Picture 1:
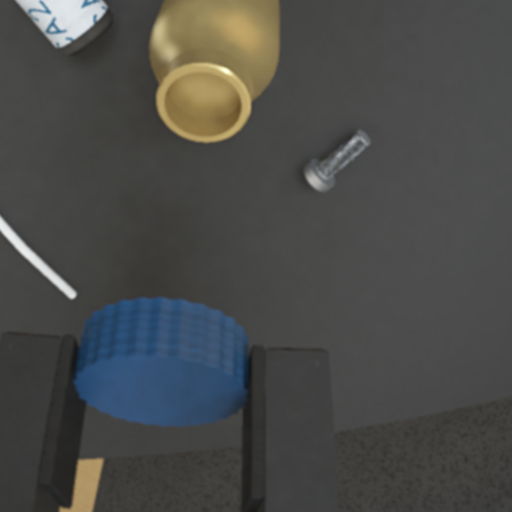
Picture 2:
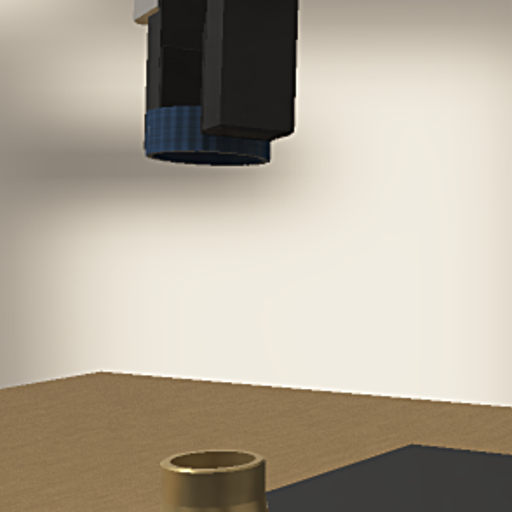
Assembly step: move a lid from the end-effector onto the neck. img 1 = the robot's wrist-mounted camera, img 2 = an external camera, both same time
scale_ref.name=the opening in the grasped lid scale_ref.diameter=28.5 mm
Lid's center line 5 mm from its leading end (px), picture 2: (208, 139)
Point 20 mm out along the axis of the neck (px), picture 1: (194, 147)
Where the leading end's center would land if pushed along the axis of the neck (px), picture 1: (208, 109)
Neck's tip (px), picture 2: (212, 459)
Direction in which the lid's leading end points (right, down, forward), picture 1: [0.05, -0.77, 0.64]

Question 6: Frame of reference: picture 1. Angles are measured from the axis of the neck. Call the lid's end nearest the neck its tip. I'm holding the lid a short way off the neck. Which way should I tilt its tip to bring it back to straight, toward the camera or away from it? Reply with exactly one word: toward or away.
away

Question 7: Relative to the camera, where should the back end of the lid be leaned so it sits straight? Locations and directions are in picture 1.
Toward the camera
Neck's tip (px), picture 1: (202, 105)
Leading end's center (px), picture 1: (165, 342)
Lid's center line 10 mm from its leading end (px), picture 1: (161, 390)

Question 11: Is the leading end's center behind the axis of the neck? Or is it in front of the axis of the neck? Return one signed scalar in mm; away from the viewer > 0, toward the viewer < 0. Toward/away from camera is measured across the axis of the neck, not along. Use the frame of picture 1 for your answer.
1
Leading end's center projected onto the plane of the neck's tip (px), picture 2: (215, 458)

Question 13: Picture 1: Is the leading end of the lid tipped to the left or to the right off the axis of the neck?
Left

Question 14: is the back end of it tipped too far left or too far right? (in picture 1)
right
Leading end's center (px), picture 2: (208, 158)
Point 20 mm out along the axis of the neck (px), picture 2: (211, 384)

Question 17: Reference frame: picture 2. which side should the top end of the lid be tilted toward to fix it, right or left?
left
